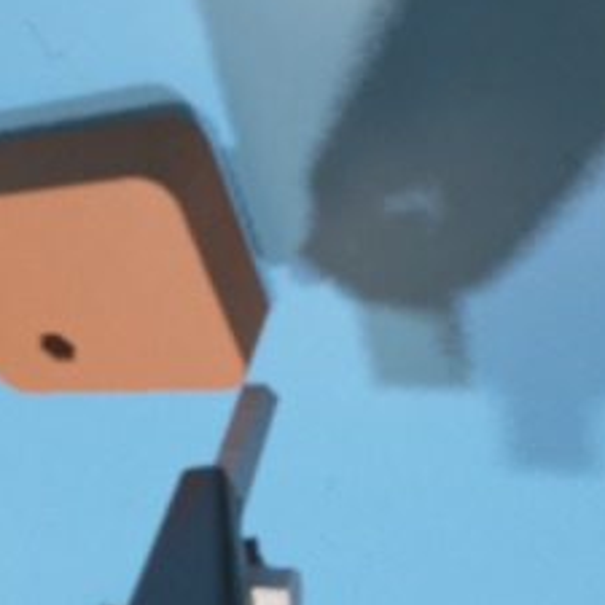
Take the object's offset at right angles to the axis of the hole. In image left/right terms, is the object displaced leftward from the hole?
No
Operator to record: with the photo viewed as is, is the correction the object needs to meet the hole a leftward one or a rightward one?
Leftward
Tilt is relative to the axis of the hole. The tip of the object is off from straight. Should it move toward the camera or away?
toward
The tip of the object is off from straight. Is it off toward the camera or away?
away
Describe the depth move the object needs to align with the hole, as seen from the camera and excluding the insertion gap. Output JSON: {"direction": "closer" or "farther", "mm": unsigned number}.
{"direction": "farther", "mm": 23.6}
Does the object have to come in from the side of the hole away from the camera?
No
